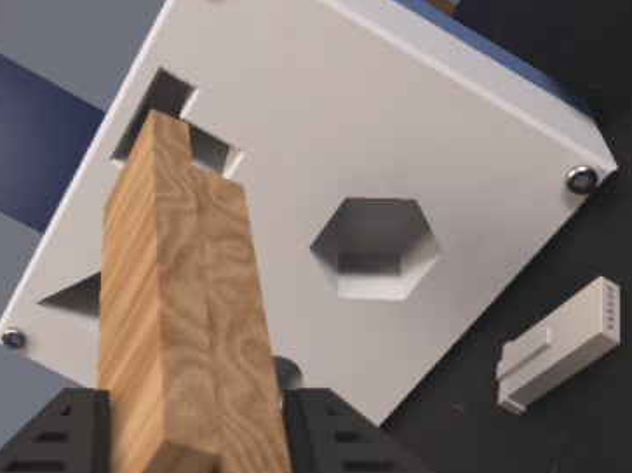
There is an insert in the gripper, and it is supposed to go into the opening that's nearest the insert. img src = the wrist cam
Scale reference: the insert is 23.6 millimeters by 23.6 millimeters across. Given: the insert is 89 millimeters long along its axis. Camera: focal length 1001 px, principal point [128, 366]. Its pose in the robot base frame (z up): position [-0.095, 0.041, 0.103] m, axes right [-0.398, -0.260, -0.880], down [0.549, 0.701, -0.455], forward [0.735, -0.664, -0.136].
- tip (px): [181, 180]
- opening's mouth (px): [183, 143]
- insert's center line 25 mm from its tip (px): [186, 251]
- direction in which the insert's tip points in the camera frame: [0.00, -0.65, 0.76]
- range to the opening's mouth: 23.5 cm
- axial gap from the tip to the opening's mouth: 32.0 mm
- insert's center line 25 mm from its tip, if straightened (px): [162, 240]
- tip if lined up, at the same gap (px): [163, 205]
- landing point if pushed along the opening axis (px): [199, 120]

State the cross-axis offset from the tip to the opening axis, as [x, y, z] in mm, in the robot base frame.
[6.5, 1.4, 0.5]

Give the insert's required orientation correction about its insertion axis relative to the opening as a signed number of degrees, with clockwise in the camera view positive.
3°

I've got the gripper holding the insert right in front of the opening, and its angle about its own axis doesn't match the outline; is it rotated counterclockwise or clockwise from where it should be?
It's rotated 3° counterclockwise from where it should be.

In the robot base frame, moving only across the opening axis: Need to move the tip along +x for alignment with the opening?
yes

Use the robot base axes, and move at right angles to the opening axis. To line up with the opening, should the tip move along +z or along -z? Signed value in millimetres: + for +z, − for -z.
+0.5

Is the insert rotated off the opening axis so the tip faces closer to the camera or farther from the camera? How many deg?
2° closer

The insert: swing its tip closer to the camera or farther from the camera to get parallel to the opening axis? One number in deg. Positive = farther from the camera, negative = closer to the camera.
+2

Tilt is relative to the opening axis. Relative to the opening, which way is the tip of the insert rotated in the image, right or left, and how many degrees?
Left, 11 degrees

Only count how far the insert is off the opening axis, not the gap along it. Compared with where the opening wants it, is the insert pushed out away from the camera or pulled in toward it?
Pulled in

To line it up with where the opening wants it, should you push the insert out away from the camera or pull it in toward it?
Push out

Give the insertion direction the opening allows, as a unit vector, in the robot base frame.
[0.20, -0.98, 0.00]

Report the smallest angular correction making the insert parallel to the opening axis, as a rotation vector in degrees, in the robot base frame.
[11, 2, 0]

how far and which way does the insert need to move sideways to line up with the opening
1.9 mm left

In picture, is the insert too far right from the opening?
Yes
